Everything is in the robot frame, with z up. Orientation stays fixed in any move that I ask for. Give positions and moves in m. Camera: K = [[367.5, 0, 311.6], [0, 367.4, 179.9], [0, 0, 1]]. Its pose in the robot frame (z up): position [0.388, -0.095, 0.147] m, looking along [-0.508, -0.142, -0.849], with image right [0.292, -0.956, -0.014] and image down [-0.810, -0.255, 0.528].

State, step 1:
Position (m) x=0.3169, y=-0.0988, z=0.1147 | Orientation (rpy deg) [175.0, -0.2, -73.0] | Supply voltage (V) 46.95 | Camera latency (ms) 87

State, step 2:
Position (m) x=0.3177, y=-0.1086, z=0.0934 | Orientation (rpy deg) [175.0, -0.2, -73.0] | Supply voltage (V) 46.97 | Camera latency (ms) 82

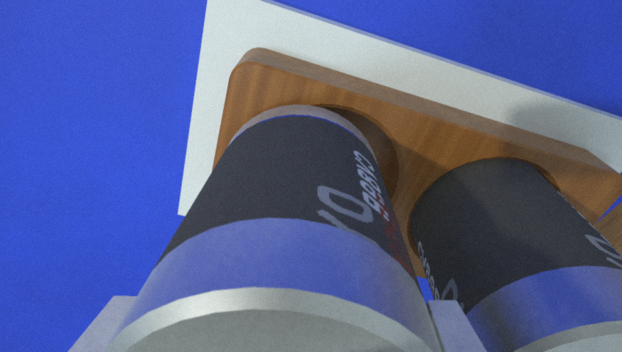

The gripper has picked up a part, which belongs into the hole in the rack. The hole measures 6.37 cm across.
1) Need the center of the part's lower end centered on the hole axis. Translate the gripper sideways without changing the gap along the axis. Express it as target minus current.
x=-0.0010, y=-0.0108, z=0.0000
